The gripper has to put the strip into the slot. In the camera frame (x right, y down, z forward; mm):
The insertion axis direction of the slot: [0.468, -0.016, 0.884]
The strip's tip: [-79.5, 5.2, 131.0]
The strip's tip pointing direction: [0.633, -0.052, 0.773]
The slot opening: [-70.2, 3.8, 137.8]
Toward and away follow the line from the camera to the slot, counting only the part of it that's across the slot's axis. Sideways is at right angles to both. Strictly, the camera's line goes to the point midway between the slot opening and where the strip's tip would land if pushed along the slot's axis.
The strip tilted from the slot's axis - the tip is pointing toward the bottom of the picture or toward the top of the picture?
up
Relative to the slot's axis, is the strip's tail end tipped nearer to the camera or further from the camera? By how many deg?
11.5° further
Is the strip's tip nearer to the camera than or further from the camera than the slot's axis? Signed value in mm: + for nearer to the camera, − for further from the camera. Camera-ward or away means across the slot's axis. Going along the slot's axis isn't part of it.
-5
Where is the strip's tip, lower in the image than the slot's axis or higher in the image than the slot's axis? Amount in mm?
1 mm lower
